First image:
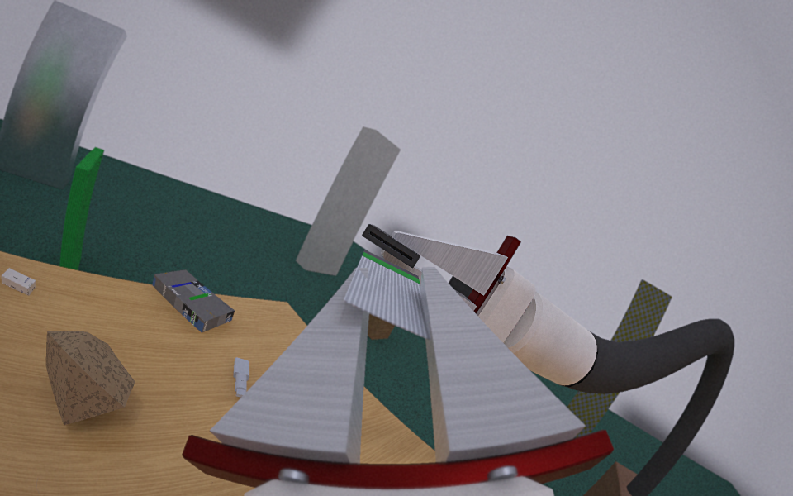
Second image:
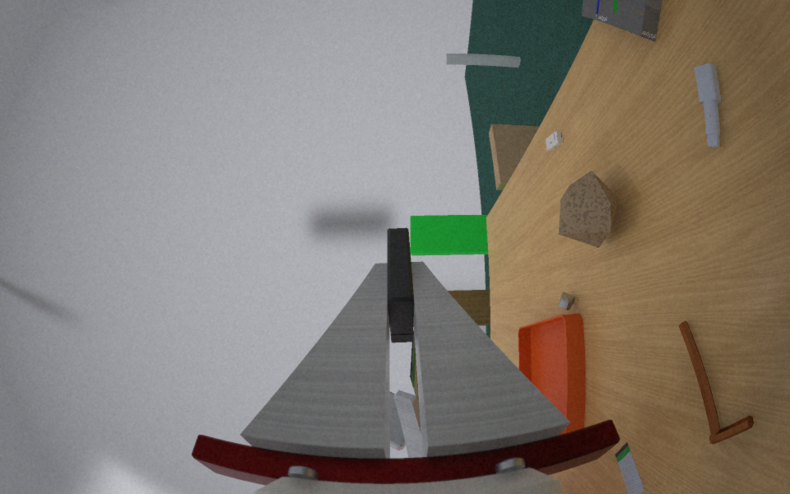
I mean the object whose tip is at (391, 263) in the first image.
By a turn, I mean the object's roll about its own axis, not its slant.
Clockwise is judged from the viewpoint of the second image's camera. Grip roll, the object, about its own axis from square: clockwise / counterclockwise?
Counterclockwise
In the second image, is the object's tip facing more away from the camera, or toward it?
Toward
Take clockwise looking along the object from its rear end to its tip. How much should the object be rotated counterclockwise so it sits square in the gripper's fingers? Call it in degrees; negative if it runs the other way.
28
